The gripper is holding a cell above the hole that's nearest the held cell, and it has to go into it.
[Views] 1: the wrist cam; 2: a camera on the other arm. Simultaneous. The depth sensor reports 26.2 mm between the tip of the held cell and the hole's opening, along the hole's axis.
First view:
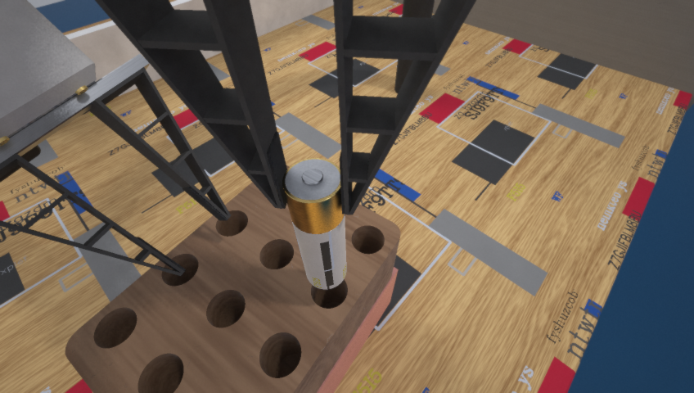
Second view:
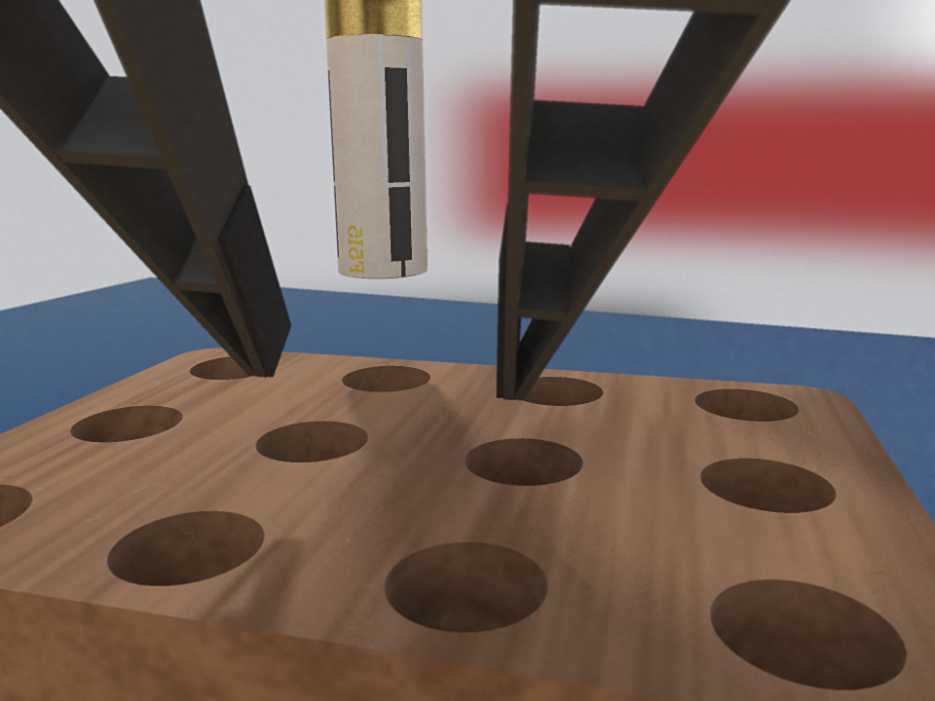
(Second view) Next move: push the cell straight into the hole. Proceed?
Yes. It's lined up and straight, so guide it straight in.
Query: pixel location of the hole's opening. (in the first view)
(329, 290)
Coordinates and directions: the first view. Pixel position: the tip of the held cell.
(326, 270)
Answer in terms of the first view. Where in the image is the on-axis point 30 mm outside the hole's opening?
(325, 266)
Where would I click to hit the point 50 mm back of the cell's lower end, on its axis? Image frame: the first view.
(317, 212)
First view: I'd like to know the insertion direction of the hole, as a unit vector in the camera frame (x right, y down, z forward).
[0.02, 0.63, 0.78]
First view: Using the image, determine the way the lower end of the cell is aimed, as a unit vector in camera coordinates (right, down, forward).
[0.02, 0.63, 0.78]
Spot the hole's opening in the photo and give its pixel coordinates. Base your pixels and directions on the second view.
(386, 378)
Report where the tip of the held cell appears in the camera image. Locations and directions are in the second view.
(383, 271)
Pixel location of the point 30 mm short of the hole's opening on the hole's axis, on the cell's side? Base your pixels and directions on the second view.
(382, 255)
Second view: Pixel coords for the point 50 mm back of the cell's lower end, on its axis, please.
(374, 45)
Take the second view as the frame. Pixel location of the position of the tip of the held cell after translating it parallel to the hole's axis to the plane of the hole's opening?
(386, 378)
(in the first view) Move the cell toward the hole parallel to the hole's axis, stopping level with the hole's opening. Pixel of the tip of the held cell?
(329, 290)
